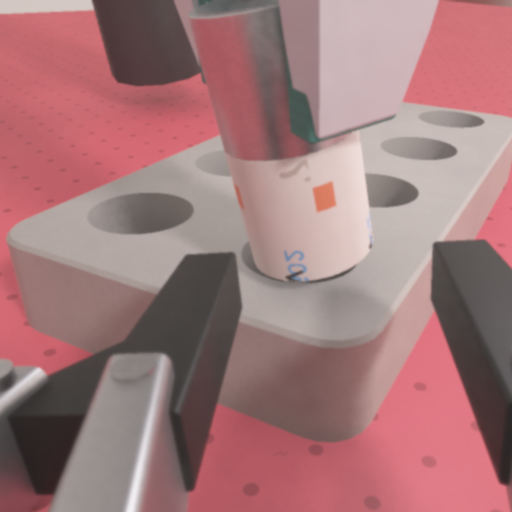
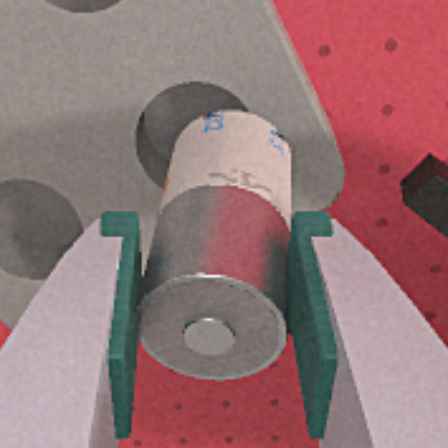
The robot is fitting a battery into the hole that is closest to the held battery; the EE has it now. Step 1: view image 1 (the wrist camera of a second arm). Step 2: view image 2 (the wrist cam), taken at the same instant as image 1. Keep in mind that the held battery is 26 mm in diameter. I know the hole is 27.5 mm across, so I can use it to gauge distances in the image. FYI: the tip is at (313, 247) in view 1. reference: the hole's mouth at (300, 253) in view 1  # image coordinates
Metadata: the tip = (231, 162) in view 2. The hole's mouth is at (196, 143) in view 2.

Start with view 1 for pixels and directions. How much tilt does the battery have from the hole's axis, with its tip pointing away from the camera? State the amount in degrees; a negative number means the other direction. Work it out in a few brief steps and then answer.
If it were straight, the battery would be seen about 63° from end-on
It's seen about 60° from end-on
Its rear end leans 63 - 60 = 3° closer to the camera, so its tip points farther from the camera
So: 3
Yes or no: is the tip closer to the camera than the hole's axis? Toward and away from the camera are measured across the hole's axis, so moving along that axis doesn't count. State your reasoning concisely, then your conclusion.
View 1: tip at (313, 247), hole at (300, 253)
View 2: tip at (231, 162), hole at (196, 143)
Let g be the gap along the axis, d the offset away from view 1's camera, and s the offset to the right in view 1
s ≈ 2.9 mm
In view 1 it looks 1.3 mm out along the axis: 0.89 g + 0.46 d - 0.01 s = 1.3
In view 2 it looks 8.2 mm across the axis (right is positive): -0.88 d + 0.47 s = 8.2
Solving: g = 5.5 mm, d = -7.8 mm
So: Yes
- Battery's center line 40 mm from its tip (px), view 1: (274, 56)
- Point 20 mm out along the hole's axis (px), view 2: (191, 179)
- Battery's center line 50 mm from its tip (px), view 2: (209, 332)
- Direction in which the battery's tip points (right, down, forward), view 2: [0.12, -0.69, 0.71]
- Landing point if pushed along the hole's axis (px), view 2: (231, 153)
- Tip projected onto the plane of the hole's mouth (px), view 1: (312, 270)
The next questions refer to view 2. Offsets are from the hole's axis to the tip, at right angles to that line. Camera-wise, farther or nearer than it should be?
Farther
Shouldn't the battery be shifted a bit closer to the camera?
Yes
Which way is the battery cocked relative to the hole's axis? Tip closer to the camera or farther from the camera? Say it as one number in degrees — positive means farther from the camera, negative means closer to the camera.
-12
